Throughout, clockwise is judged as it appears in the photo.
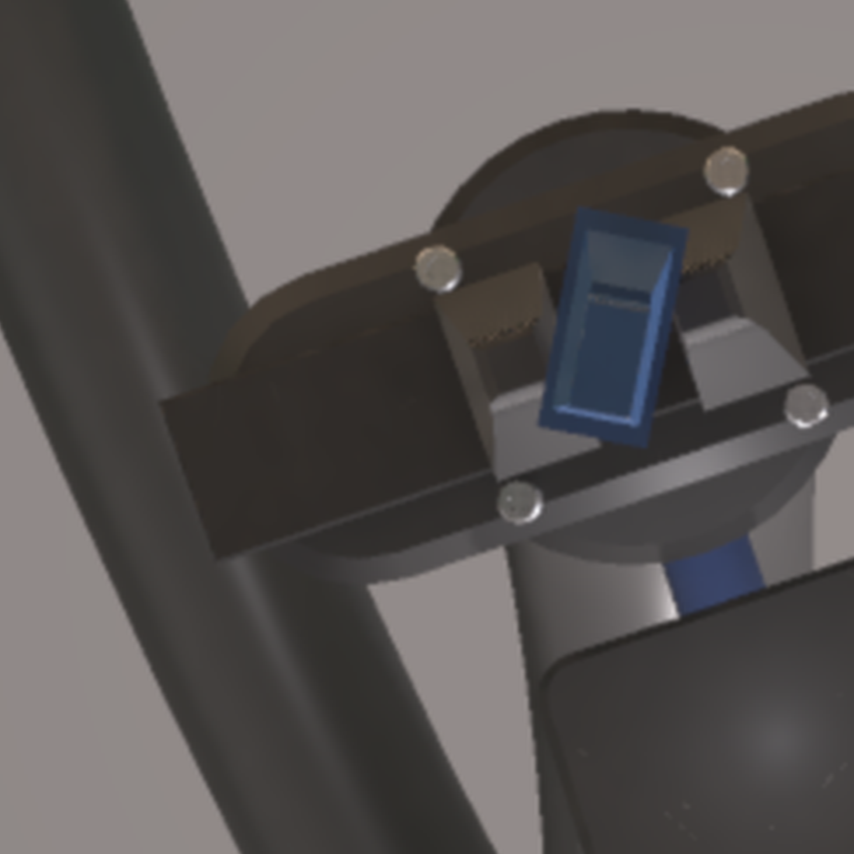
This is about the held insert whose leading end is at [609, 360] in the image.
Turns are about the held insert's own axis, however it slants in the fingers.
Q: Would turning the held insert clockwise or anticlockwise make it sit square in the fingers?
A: Anticlockwise
